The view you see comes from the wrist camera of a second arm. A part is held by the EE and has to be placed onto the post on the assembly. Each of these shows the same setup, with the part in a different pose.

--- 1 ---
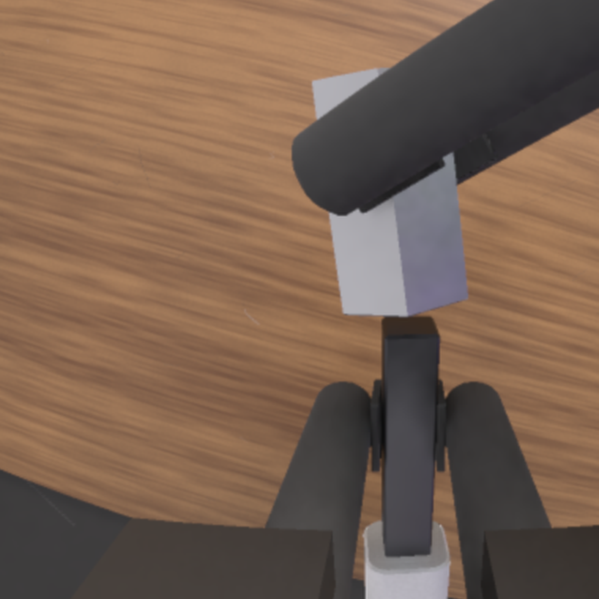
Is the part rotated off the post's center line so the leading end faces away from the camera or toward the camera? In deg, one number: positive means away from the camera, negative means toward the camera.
-5
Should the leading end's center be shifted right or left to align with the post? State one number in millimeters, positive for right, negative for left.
1
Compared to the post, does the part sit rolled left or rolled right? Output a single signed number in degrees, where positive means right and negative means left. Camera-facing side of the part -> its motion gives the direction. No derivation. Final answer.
-33
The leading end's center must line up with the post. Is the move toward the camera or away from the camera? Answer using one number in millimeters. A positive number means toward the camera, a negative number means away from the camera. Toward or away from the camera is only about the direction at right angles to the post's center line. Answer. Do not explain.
-3
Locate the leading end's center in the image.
(404, 299)

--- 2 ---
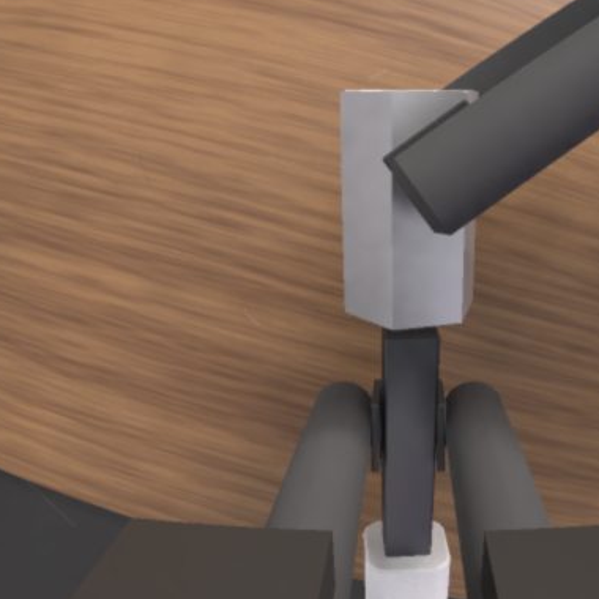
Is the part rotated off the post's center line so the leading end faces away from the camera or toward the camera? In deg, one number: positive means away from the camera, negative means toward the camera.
0
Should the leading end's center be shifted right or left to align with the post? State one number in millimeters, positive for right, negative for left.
0
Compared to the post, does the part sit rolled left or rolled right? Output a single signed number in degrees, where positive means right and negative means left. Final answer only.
10
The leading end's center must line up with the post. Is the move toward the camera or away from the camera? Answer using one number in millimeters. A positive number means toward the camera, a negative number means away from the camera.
0
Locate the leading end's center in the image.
(410, 307)

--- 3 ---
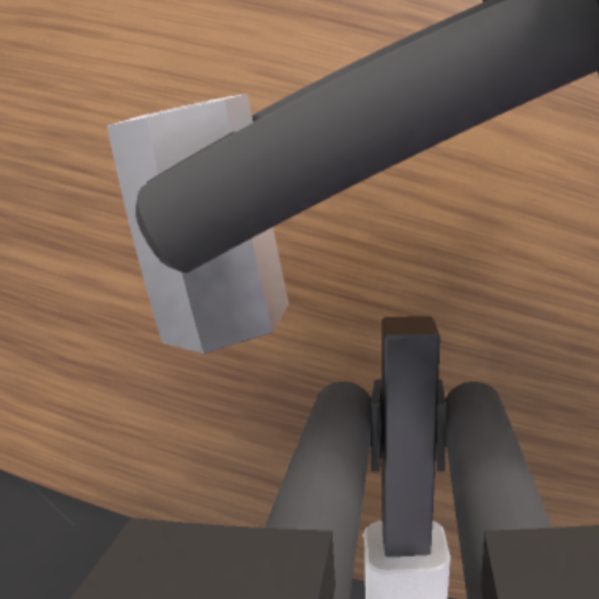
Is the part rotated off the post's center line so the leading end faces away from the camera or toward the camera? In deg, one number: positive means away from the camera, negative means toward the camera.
1
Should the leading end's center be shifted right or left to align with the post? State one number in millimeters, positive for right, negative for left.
31
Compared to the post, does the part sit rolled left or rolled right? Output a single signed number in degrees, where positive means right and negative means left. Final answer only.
21
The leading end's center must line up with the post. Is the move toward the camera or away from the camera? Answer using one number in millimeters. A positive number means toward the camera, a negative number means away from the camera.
-1
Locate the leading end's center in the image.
(226, 324)

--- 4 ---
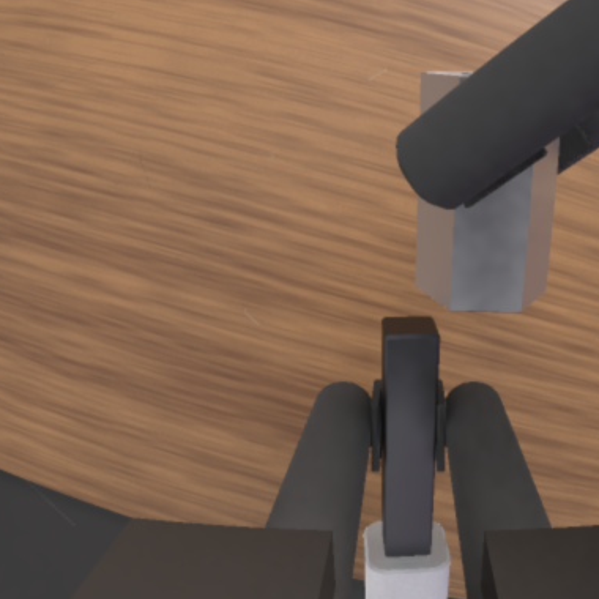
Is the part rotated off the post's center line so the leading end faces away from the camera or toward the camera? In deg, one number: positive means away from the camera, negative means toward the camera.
3
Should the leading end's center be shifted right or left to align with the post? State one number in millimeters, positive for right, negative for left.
-12
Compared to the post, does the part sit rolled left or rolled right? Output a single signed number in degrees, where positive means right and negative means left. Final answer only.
-8
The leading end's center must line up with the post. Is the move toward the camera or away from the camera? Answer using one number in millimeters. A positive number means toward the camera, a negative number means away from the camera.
2
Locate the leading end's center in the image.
(481, 290)
